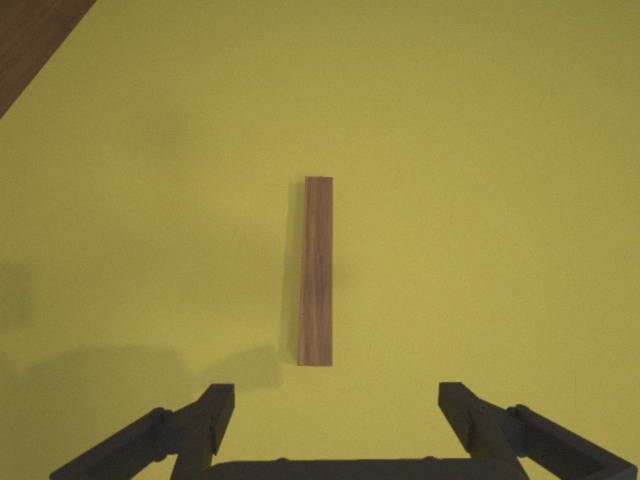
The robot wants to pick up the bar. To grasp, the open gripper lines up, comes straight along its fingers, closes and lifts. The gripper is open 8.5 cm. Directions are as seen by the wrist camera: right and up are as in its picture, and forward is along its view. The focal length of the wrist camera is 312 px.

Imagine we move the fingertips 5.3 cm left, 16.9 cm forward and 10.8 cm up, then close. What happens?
A finger hits the bar on the way in.

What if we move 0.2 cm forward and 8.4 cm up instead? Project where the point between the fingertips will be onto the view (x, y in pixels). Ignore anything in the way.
(337, 193)
